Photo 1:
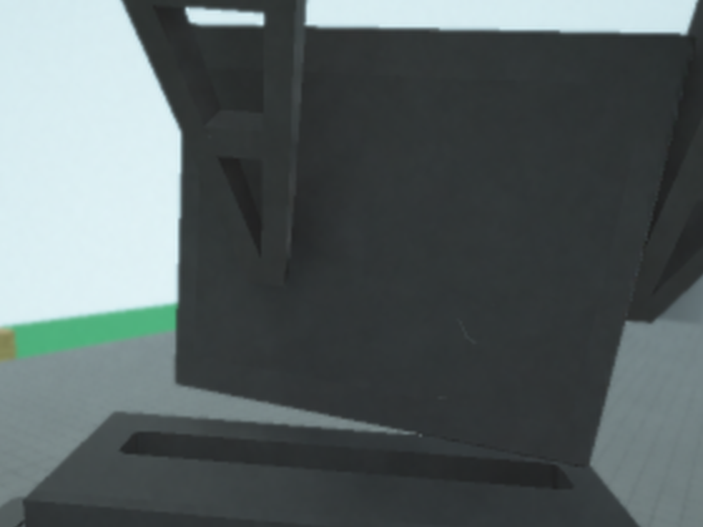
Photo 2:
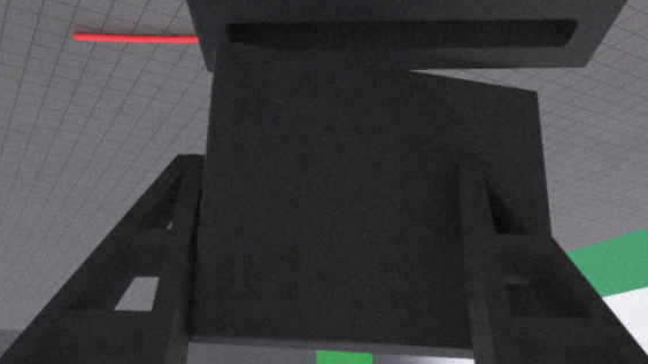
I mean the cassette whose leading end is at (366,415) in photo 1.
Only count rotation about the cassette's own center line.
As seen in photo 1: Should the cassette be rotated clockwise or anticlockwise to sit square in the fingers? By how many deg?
anticlockwise, 14 degrees

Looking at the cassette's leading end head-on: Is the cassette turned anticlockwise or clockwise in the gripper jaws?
anticlockwise

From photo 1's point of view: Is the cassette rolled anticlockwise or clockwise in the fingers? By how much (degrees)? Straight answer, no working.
clockwise, 14 degrees

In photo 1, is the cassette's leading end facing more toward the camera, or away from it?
away
